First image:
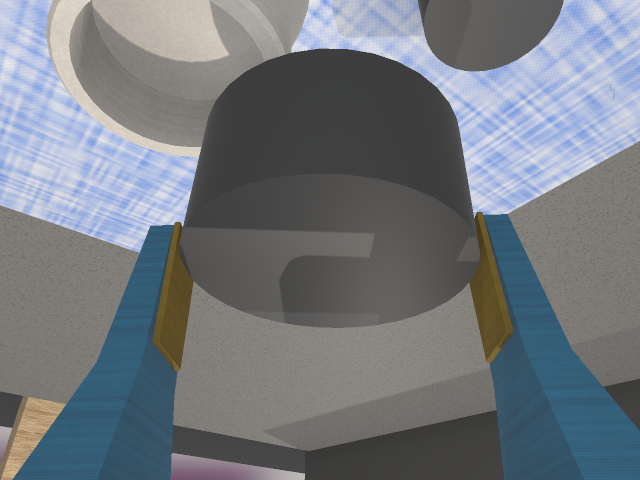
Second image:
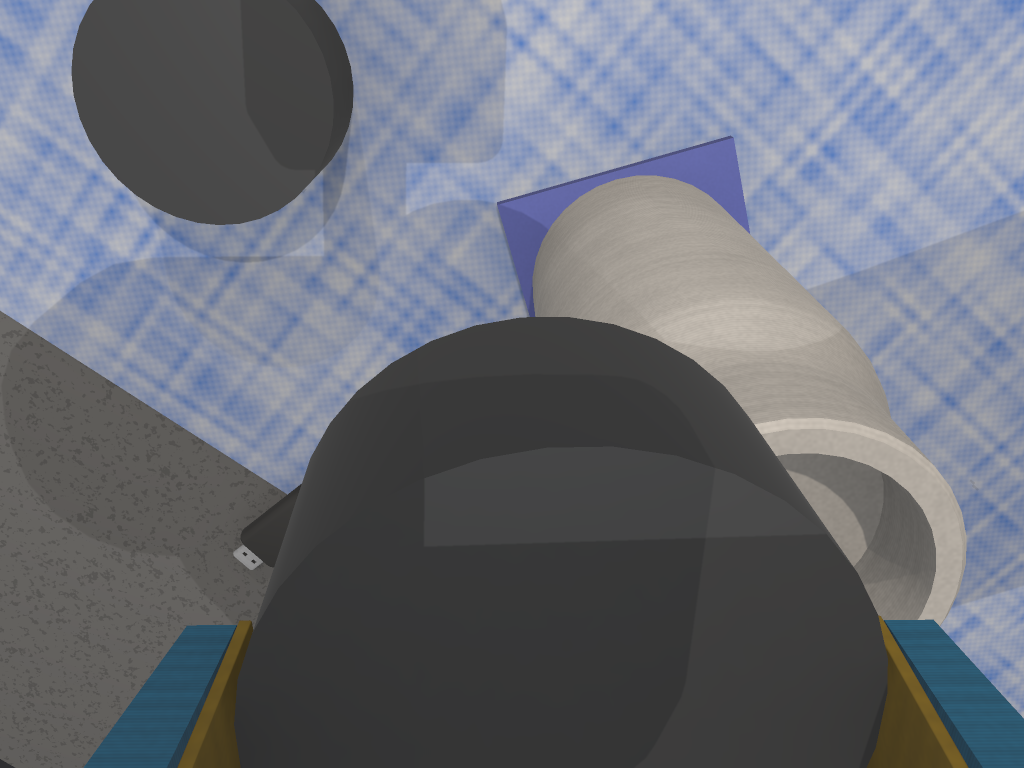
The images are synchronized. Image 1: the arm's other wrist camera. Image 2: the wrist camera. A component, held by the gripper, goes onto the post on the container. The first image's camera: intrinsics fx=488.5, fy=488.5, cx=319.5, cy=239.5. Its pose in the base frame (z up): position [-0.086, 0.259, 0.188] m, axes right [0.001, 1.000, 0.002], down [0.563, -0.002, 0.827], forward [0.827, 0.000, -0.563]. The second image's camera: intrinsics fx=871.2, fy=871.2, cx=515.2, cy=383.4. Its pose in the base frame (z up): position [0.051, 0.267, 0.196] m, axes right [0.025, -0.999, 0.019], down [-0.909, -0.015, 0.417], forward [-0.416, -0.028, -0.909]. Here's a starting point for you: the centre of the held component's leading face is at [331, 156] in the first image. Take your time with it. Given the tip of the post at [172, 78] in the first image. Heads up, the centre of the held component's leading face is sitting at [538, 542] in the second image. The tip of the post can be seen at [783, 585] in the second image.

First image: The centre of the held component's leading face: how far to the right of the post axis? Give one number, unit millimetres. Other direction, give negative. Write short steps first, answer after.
Leading end at [331, 156], post at [172, 78]
Gap along the axis ≈ 9.8 mm
Pushed straight on, it lands at [331, 125]
Its miss has a component of 162.0 px to the right
Scale that way ≈ 4.57 px/mm
Offset = 162.0 / 4.57 = 35.4 mm
Answer: 35.4
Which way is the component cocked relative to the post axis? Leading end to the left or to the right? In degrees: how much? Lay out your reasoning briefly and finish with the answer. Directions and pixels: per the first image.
Leading end at [331, 156]
20 mm back along its center line: [329, 231]
If it were straight, that would be at [333, 230]
The difference has a component of 3.3 px to the left
At about 4.94 px/mm, that's 3.3 / 4.94 = 0.7 mm
Its back end leans asin(0.7 / 20) = 2° that way, so its leading end points to the right
Answer: 2° right
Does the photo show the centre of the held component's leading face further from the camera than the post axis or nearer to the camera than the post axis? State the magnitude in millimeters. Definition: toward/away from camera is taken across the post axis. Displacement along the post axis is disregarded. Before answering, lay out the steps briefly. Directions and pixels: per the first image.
The first image: leading end at [331, 156], post at [172, 78]
The second image: leading end at [538, 542], post at [783, 585]
Let g be the gap along the axis, d the offset away from the first image's camera, and s the offset to the right in the first image
s ≈ 35.4 mm
In the first image it looks 4.6 mm out along the axis: 0.65 g + 0.74 d - 0.19 s = 4.6
In the second image it looks -14.5 mm out along the axis: 0.66 g - 0.58 d - 0.48 s = -14.5
Solving: g = 9.7 mm, d = 6.8 mm
Answer: 6.8 mm further
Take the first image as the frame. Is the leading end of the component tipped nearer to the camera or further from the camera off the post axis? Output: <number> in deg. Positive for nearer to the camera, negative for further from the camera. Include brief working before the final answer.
If it were straight, the component would be seen about 46° from end-on
It's seen about 47° from end-on
Its back end leans 47 - 46 = 1° further from the camera, so its leading end points nearer to the camera
Answer: 1
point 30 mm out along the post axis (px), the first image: [144, 187]
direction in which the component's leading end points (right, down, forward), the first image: [0.04, -0.84, 0.55]
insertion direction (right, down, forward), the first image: [0.00, -0.83, 0.56]
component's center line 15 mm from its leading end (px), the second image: [551, 627]
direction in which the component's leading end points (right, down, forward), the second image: [-0.06, -0.40, 0.92]
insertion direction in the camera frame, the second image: [-0.02, -0.42, 0.91]
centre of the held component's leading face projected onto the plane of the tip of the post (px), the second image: [535, 497]
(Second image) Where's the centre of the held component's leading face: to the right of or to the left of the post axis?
left
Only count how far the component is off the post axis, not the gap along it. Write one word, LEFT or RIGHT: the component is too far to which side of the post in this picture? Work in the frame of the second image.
LEFT
